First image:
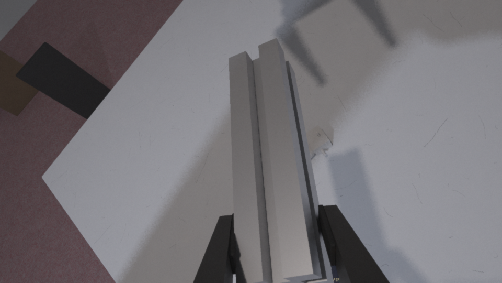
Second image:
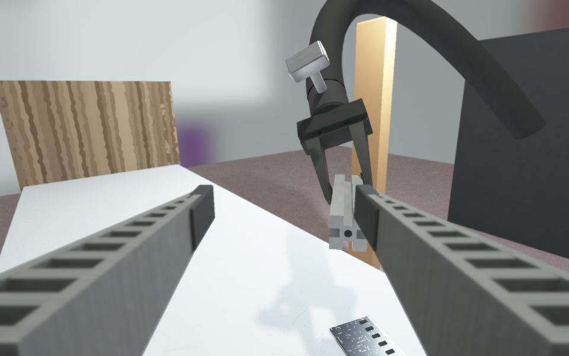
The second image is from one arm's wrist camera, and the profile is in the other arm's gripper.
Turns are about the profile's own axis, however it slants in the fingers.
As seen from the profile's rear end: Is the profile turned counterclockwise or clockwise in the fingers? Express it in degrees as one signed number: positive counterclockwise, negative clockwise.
20

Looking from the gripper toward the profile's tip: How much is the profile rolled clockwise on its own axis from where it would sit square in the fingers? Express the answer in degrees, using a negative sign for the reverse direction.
-20

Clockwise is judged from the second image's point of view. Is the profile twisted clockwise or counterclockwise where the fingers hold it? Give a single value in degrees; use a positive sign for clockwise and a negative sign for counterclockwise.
20

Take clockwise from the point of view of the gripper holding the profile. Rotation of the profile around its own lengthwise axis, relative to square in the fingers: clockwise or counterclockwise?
counterclockwise
